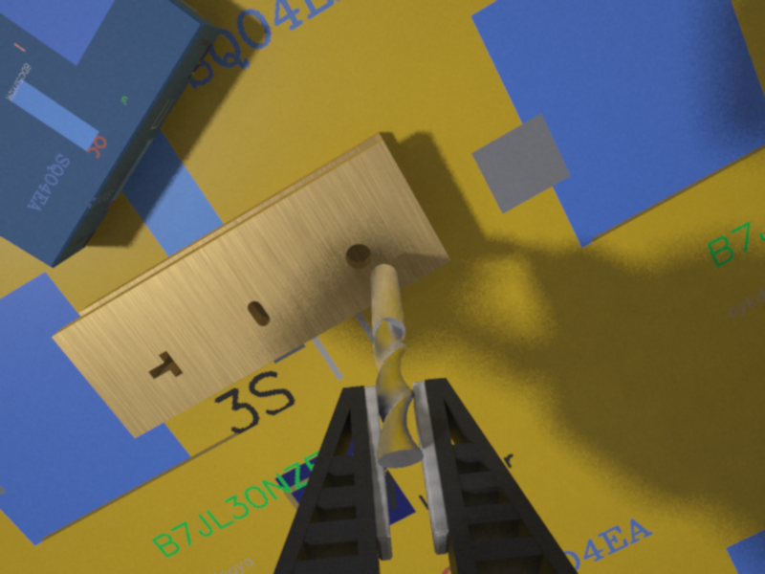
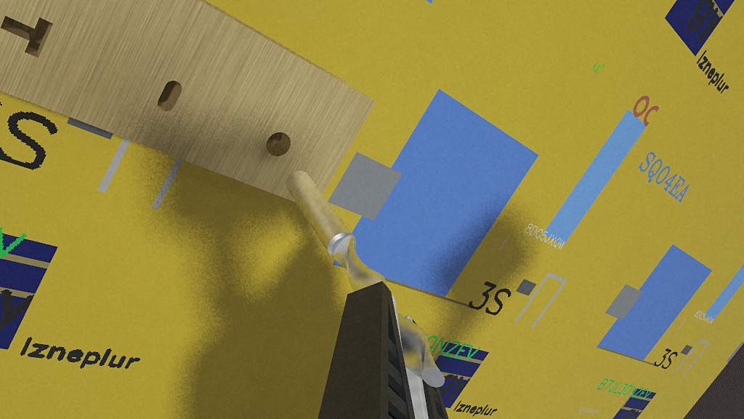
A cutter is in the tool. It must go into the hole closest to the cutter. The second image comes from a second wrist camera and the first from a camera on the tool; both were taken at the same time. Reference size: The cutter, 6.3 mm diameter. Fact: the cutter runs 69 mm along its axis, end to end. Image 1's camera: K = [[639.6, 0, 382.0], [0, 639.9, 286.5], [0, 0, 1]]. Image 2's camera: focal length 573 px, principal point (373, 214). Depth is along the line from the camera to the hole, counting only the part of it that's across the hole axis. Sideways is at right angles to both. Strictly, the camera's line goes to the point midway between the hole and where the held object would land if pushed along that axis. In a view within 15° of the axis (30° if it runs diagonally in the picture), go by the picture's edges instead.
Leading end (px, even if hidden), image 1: (383, 275)
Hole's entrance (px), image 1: (358, 256)
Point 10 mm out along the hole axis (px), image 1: (359, 268)
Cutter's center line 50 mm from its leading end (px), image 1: (394, 386)
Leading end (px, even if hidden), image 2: (297, 181)
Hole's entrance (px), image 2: (278, 144)
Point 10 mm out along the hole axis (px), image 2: (292, 159)
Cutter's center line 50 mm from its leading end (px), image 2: (382, 303)
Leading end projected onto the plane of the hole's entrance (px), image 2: (282, 164)
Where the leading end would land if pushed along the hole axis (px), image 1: (381, 263)
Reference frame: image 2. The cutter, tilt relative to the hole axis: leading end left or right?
Right
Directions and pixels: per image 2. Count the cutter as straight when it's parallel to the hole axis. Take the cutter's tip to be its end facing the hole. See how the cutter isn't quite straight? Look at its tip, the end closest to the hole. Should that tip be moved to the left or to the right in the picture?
Left
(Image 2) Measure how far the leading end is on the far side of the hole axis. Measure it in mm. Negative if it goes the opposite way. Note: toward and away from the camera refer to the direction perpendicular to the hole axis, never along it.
+5
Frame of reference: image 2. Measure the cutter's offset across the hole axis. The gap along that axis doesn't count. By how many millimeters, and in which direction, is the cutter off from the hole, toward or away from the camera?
5 mm away from the camera
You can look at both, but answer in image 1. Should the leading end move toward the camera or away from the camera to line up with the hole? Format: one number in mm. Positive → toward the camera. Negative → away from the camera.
+3
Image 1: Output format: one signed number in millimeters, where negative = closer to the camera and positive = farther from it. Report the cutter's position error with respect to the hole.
3
